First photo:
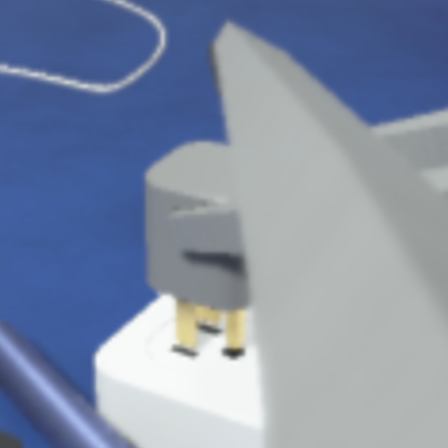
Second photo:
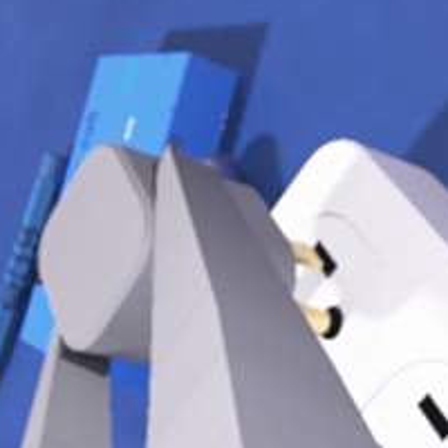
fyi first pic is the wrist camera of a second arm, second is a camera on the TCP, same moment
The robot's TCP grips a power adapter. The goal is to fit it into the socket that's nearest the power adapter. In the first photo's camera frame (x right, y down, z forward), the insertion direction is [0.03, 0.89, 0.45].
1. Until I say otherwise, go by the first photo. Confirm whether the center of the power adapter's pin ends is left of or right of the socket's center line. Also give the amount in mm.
Right, 0.3 mm
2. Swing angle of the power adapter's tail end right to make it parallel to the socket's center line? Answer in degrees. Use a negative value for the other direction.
0.4
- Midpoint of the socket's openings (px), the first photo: [213, 345]
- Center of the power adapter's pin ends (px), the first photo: [214, 338]
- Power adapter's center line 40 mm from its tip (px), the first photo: [216, 199]
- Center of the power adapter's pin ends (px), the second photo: [307, 300]
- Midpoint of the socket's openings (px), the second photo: [316, 301]
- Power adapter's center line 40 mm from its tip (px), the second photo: [129, 253]
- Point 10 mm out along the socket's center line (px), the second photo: [276, 290]
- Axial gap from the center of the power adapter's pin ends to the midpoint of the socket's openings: 2.5 mm
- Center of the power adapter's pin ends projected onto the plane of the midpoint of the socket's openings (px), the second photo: [317, 303]
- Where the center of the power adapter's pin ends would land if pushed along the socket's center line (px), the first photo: [214, 346]
